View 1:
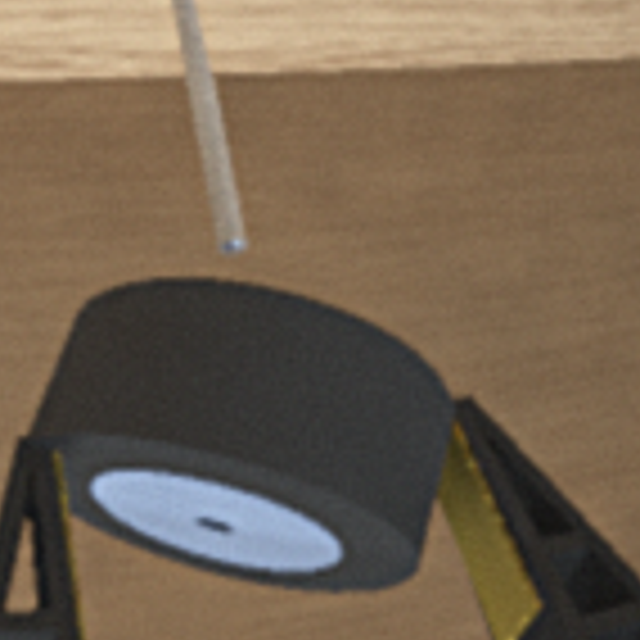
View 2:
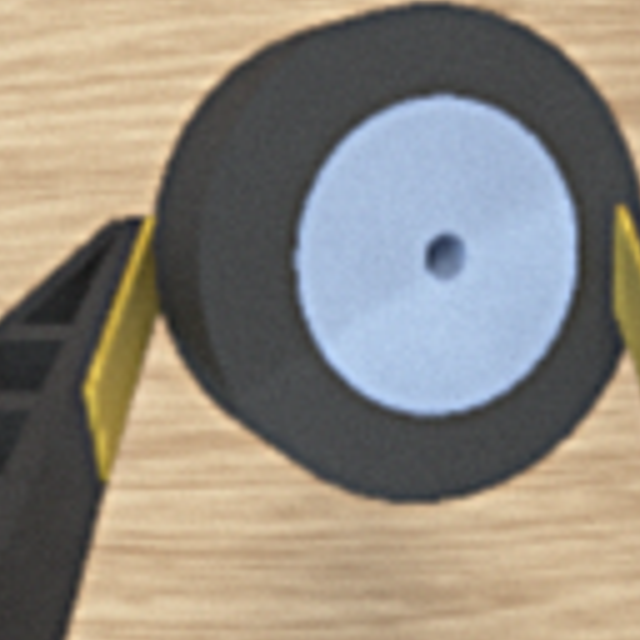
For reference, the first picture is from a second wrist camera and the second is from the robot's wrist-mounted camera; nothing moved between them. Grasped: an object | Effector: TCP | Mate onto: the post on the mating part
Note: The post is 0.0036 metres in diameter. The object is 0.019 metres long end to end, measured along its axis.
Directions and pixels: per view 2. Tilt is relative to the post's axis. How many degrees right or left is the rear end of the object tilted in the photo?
25° right.
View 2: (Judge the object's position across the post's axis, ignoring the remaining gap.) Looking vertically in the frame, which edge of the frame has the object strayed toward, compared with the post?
The bottom edge
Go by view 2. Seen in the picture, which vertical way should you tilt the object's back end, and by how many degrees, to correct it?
Down, 2°
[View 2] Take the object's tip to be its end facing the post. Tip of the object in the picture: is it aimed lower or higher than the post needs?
lower
